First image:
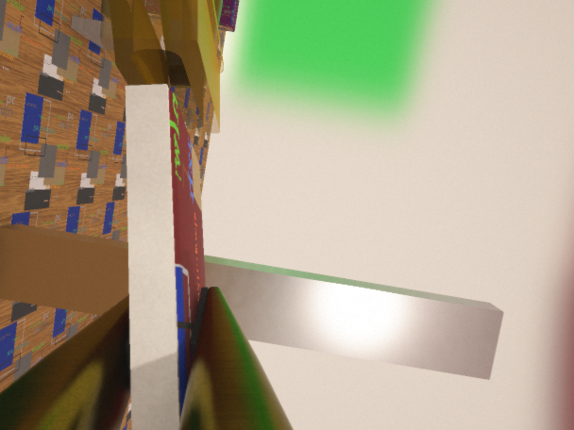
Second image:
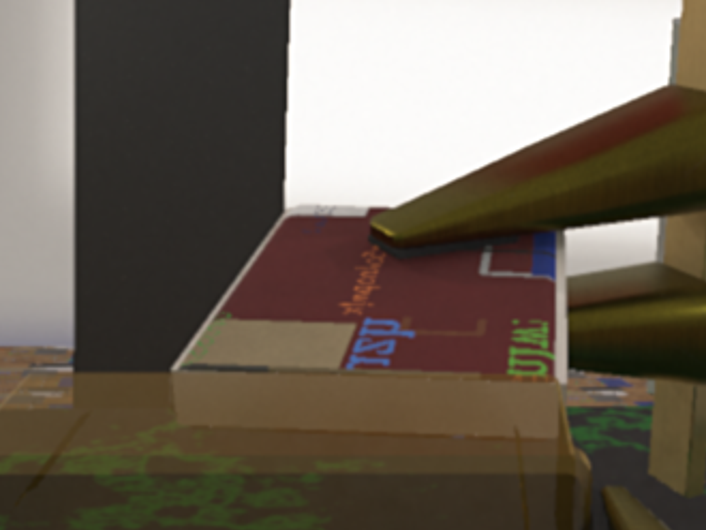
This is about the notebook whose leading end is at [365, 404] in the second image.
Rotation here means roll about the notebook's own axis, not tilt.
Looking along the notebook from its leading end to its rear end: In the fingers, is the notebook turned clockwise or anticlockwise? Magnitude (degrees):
0.0°
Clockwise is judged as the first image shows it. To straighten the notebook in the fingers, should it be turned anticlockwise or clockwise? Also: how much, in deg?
0.0°
